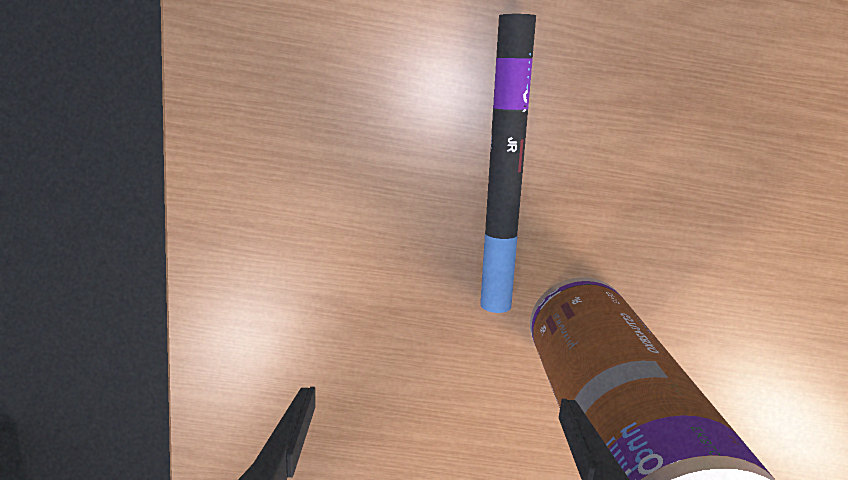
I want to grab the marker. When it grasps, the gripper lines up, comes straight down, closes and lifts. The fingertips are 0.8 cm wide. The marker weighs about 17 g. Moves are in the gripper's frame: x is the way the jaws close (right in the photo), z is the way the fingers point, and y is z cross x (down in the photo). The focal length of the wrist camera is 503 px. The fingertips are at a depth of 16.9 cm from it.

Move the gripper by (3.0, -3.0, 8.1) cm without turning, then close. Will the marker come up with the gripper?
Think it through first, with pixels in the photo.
Open fingertips: (415, 236) and (589, 245)
Their height above the table: 2.4 cm
Way in: clear.
Between the pads: nothing. They close 0.8 cm short of it.
Answer: No
